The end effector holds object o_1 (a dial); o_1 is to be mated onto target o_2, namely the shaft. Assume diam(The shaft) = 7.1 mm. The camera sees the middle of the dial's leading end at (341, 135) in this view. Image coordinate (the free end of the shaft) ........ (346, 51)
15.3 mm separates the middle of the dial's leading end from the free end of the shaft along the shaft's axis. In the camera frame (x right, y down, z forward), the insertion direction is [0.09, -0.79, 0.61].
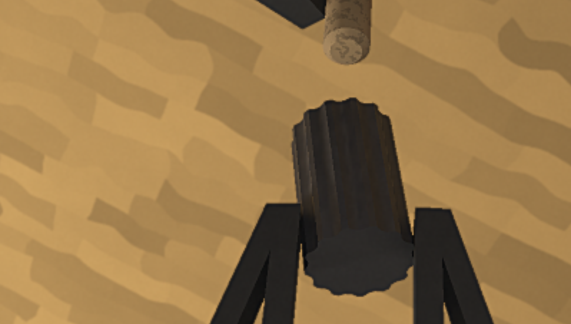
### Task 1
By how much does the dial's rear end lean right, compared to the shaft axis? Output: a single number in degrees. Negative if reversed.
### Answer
+8

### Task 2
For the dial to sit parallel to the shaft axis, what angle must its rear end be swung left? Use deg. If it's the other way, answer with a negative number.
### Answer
+8

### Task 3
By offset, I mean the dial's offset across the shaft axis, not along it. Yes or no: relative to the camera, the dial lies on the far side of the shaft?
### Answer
Yes

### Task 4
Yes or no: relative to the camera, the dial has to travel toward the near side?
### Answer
Yes

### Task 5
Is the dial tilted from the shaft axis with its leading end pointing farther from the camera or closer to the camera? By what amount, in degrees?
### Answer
0°
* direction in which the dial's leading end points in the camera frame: [-0.06, -0.78, 0.62]
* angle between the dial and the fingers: 8°
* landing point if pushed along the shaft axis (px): (346, 62)
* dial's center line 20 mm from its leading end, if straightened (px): (335, 246)
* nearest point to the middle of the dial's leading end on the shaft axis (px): (341, 124)
